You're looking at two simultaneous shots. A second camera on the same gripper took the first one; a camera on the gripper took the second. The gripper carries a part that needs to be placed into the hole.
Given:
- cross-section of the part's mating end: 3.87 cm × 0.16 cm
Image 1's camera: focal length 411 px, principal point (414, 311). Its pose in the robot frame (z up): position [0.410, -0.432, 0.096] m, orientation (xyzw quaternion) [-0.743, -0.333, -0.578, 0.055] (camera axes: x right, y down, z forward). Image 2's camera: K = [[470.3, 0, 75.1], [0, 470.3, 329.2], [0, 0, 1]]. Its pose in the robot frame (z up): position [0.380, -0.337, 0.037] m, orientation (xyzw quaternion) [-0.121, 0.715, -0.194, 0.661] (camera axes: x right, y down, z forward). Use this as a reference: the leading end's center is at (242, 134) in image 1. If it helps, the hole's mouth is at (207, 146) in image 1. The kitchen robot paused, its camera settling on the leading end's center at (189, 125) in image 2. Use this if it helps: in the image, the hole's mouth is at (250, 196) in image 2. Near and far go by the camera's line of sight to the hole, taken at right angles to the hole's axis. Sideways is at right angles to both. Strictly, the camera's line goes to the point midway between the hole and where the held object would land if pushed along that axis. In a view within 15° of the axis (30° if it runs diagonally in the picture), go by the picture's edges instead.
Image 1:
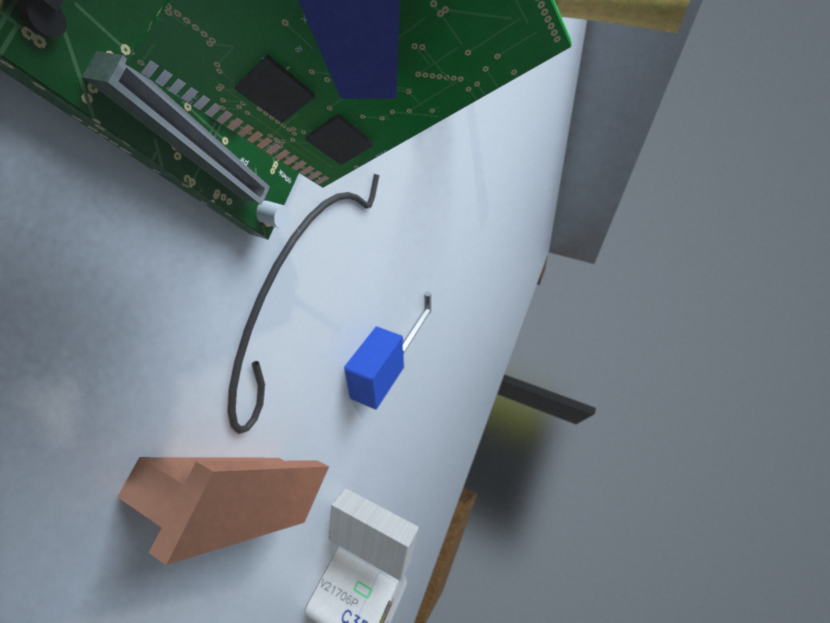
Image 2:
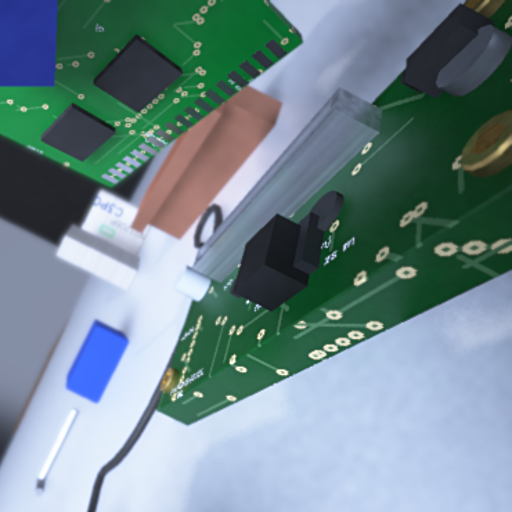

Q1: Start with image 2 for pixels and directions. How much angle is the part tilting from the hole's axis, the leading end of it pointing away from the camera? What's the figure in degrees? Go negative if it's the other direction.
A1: 33.3

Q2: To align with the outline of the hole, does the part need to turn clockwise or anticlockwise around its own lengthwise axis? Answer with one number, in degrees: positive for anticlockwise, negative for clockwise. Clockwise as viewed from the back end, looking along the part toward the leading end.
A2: 0.0
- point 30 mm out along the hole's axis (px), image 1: (320, 173)
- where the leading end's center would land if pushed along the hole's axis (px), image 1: (182, 121)
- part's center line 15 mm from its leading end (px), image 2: (121, 80)
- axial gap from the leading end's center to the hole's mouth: 16.0 mm
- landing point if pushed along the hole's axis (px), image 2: (275, 170)
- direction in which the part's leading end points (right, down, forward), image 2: [0.80, 0.20, 0.57]
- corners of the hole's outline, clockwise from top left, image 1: (126, 67), (265, 188), (260, 198), (118, 81)
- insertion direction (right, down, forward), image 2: [0.90, 0.44, 0.05]
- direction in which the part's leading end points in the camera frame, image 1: [-0.79, 0.20, 0.57]
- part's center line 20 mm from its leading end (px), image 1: (311, 78)

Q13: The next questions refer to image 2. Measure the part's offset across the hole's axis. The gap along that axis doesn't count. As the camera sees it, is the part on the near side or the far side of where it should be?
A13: the near side

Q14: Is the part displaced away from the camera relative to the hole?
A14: No
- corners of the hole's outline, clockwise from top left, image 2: (332, 99), (329, 111), (195, 261), (199, 251)
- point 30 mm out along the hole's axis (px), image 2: (101, 119)

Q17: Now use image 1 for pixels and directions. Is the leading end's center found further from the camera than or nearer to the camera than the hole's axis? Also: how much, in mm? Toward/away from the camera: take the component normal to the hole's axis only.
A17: 6.3 mm nearer

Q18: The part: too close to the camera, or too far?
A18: Too close

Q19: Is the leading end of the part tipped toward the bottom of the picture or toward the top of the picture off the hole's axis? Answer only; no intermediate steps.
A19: down

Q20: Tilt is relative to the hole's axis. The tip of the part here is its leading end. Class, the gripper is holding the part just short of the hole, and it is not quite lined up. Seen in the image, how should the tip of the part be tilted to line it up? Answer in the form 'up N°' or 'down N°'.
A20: up 31.7°

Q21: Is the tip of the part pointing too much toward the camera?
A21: No
